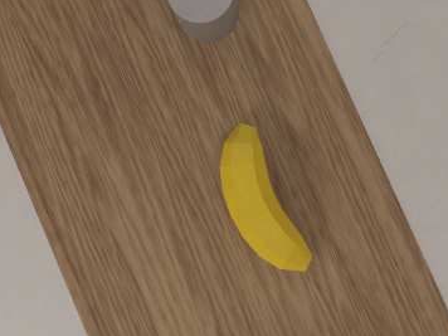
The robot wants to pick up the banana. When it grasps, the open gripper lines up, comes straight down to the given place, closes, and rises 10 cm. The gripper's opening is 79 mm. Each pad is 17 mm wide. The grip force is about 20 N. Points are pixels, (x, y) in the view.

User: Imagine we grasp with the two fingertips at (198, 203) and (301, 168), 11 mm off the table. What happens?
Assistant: It's held firmly, and lifts cleanly.
